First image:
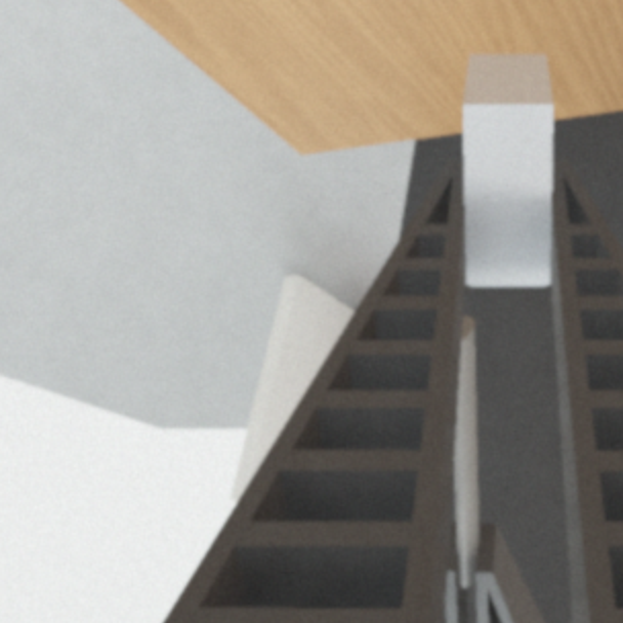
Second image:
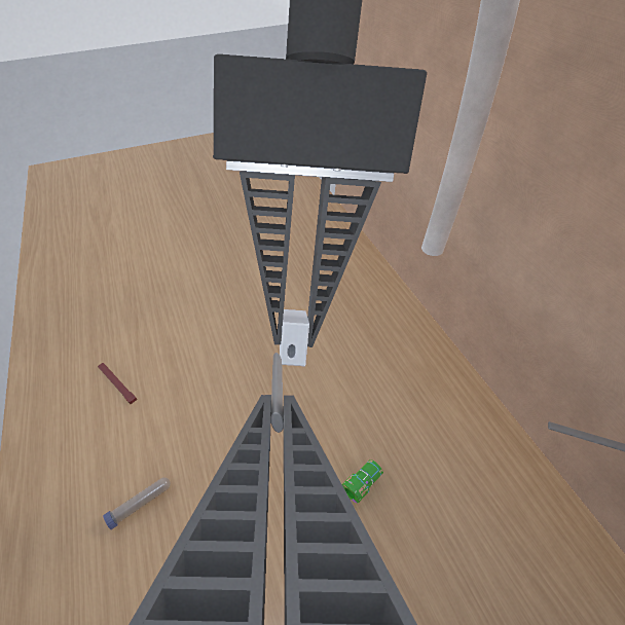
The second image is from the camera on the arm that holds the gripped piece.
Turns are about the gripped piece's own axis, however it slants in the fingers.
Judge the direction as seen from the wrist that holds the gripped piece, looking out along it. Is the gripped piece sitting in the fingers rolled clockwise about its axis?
no

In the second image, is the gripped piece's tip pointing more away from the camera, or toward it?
away
